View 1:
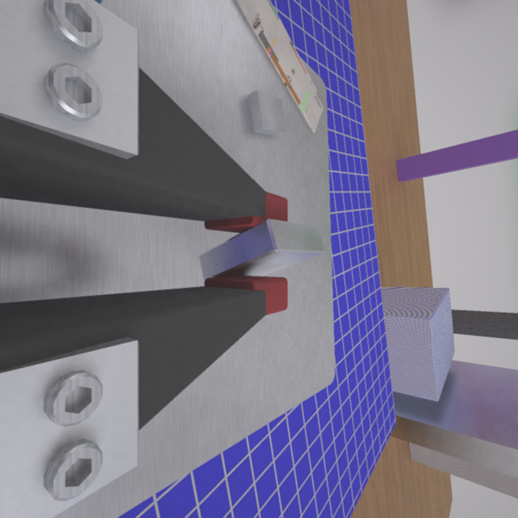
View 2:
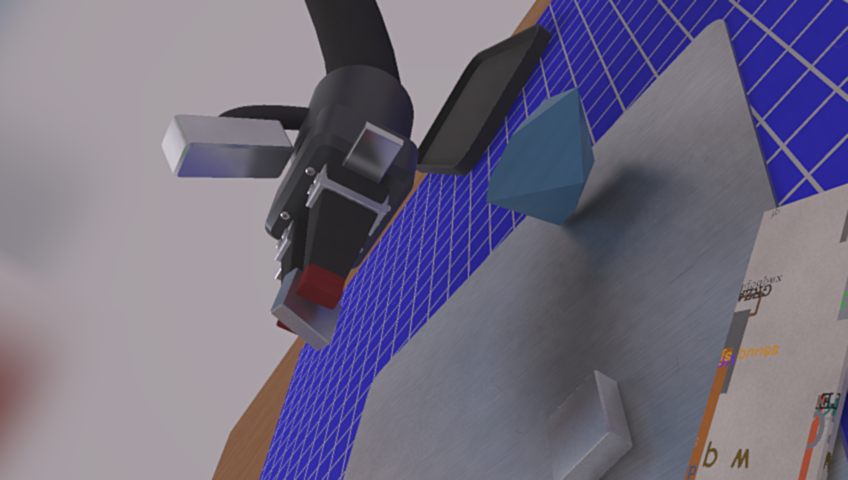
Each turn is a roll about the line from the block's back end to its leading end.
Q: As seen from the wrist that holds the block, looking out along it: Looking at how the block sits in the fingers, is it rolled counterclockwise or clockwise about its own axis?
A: Counterclockwise
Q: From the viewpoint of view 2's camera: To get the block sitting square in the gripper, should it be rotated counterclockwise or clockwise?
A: Counterclockwise
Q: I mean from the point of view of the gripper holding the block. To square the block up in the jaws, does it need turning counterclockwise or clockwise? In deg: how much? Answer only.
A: Clockwise, 18°
